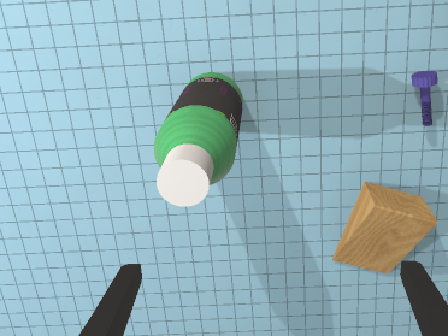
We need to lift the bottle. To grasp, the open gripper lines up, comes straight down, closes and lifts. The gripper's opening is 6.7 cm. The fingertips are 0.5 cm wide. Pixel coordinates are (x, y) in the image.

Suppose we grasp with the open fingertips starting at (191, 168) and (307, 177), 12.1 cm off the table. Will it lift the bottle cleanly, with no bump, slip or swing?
No
